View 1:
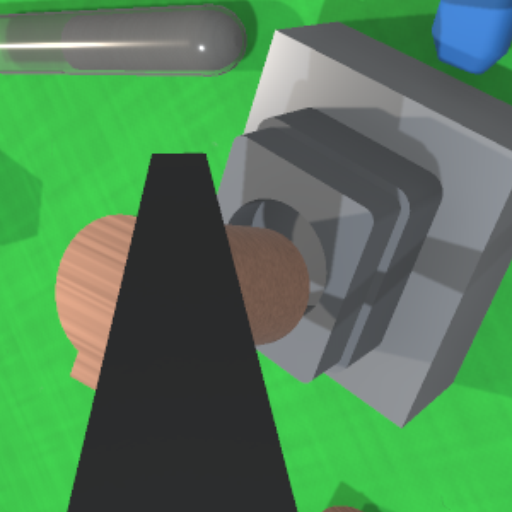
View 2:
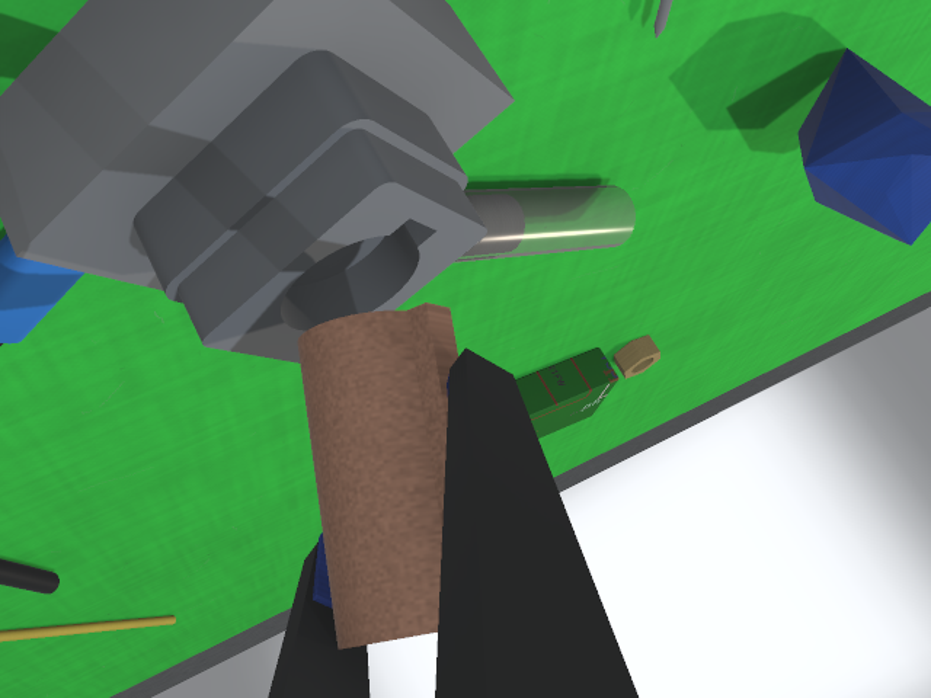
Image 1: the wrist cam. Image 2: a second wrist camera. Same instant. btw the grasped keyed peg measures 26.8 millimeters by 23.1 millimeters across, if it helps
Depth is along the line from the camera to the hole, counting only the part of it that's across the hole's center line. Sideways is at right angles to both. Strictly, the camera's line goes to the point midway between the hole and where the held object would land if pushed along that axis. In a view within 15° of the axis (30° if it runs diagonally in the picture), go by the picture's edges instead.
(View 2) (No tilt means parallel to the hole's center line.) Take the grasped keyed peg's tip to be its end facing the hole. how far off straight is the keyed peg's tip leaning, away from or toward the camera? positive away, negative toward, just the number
-7°

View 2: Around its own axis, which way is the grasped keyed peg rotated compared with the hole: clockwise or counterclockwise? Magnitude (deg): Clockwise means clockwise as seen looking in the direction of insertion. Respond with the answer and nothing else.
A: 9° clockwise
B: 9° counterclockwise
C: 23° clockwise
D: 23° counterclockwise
B

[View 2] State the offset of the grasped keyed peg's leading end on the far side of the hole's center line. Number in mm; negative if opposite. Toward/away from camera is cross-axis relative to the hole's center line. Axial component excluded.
-3.6

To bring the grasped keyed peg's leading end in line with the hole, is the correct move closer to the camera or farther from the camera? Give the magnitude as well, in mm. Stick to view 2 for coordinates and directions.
Farther, 3.6 mm

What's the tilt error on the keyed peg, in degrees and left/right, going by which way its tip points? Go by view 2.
19° right

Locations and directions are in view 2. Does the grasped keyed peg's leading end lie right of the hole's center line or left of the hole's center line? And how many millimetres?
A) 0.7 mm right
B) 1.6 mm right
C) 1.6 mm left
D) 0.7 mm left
C

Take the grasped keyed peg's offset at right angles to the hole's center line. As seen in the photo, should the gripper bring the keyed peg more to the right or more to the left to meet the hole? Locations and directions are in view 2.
It should bring it more to the right.
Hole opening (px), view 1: [272, 259]
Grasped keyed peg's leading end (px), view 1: [255, 285]
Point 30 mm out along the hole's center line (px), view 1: [179, 304]
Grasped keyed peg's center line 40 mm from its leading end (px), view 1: [147, 289]
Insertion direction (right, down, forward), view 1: [0.60, -0.19, 0.77]
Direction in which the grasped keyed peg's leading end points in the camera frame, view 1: [0.45, 0.10, 0.89]
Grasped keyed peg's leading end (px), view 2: [367, 334]
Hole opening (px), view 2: [351, 285]
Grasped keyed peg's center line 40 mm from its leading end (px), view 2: [404, 579]
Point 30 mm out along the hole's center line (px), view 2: [431, 430]
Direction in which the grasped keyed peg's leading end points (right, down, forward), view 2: [-0.17, -0.95, 0.26]
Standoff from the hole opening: 11.2 mm
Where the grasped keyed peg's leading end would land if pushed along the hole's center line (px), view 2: [338, 281]
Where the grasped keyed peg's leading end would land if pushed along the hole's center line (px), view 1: [287, 269]

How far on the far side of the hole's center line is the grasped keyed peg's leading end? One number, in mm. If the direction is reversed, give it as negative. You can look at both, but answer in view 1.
-2.4

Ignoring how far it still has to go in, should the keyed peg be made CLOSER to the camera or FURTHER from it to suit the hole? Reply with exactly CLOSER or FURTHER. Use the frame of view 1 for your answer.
FURTHER
